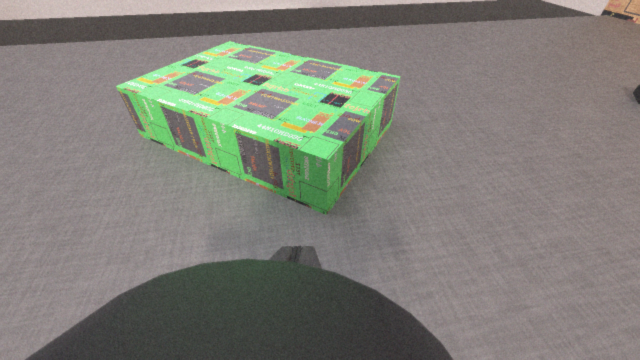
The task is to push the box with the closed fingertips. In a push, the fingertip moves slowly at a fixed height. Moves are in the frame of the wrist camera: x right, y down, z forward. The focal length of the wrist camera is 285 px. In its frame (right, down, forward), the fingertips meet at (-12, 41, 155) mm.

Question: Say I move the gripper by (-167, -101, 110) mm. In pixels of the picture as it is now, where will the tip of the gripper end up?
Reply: (127, 115)

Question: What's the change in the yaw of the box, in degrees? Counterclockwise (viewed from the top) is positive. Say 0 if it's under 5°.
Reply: 0

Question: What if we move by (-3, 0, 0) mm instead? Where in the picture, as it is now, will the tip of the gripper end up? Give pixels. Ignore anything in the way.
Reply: (291, 255)

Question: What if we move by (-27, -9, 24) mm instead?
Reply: (257, 230)
